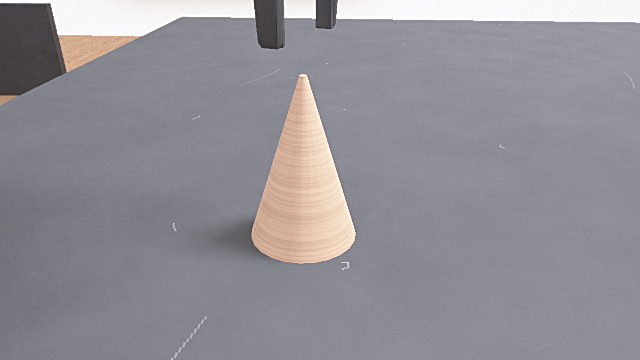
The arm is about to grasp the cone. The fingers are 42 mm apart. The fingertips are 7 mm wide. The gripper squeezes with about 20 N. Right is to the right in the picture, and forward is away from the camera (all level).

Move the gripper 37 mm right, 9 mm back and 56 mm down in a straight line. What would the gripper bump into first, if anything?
Nothing
